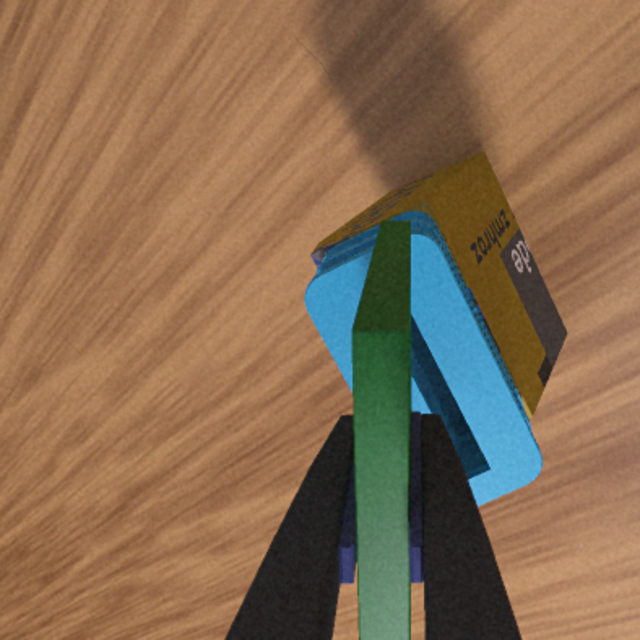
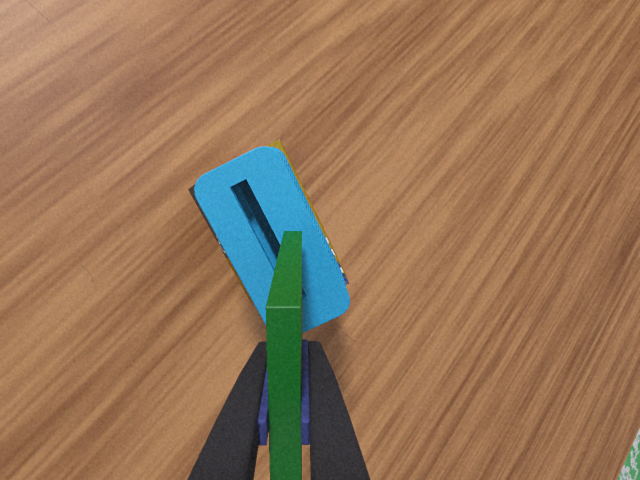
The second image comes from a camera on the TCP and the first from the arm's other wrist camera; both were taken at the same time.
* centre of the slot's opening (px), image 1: [435, 391]
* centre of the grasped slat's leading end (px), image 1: [397, 329]
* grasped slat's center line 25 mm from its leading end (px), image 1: [393, 374]
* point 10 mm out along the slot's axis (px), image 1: [437, 410]
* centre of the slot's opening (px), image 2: [269, 243]
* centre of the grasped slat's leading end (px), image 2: [293, 297]
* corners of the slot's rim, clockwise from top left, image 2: [229, 187], [246, 178], [306, 296], [291, 303]
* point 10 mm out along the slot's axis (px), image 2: [267, 250]
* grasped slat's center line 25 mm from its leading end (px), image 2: [291, 326]
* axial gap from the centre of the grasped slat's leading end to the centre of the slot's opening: 7.2 mm
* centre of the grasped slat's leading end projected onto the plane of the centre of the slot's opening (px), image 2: [293, 290]
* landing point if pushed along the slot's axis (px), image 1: [397, 318]
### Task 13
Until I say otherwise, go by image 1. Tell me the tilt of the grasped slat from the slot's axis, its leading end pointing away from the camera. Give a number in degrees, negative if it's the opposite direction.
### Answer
0.0
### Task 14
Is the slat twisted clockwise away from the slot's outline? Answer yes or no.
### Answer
Yes
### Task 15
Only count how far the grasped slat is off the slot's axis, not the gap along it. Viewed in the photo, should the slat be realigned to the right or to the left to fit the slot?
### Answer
Right
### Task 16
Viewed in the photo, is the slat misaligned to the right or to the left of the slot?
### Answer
Left
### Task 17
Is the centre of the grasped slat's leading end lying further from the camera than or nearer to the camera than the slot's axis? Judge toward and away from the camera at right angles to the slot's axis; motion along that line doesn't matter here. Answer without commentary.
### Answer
nearer
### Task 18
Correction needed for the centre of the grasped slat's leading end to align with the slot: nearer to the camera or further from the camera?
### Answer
further
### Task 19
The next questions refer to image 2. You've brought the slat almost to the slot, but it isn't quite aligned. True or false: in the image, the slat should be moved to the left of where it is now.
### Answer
True
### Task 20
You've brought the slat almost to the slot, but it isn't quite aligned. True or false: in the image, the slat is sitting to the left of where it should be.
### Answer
False
